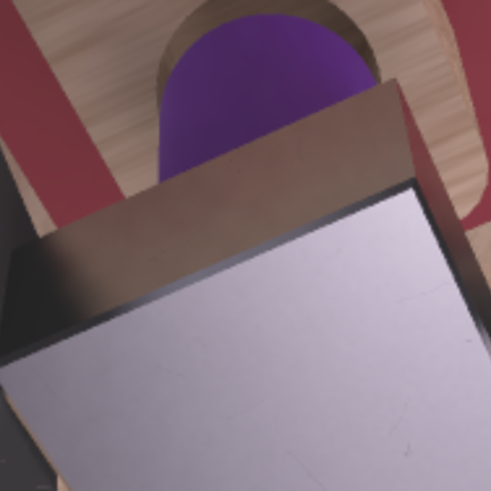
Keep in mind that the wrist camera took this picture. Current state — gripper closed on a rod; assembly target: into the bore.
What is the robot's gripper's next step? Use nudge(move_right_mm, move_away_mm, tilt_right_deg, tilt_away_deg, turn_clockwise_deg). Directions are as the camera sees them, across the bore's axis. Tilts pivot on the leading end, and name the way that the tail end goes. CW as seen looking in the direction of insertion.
nudge(0.0, -0.3, 0, 0, 0)
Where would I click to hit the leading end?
(271, 124)
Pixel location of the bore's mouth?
(269, 97)
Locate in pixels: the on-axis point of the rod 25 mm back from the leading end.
(280, 244)
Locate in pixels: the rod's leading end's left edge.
(160, 130)
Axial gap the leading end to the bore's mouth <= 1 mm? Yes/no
no
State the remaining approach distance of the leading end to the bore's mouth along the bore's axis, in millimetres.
6 mm
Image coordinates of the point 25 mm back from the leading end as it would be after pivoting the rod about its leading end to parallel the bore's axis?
(280, 244)
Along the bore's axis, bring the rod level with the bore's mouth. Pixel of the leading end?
(270, 99)
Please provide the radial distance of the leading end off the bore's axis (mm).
0
